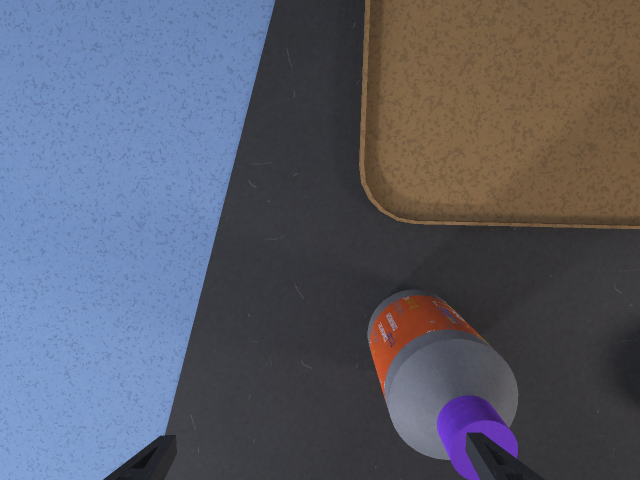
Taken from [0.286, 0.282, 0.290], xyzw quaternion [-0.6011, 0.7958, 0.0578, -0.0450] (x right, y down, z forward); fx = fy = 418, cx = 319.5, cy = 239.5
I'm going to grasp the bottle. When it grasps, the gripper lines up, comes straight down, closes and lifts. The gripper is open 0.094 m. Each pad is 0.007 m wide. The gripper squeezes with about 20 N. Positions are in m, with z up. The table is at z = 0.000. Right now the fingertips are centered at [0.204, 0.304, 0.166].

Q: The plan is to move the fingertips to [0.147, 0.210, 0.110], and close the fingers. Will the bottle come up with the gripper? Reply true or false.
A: false
